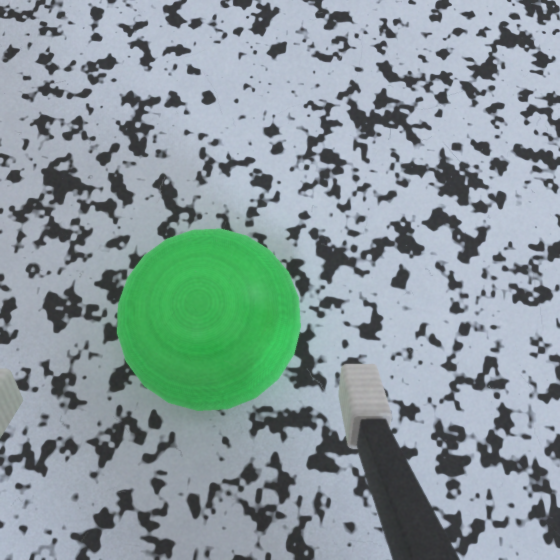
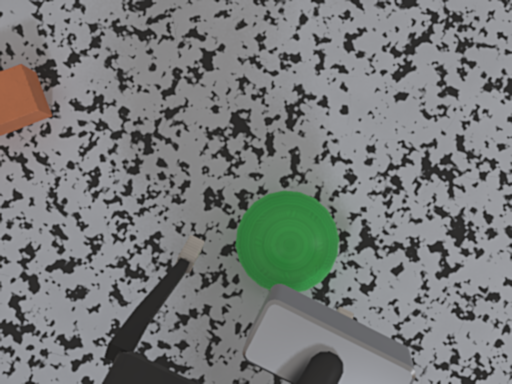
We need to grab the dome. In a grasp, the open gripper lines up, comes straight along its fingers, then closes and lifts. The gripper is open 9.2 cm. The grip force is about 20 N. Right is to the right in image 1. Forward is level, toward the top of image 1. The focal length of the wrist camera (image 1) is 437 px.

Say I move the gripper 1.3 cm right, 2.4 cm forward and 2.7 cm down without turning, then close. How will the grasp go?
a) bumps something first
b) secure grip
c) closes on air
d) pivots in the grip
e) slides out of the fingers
b

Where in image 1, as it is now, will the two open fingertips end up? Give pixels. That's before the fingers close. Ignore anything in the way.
[106, 314] and [361, 311]
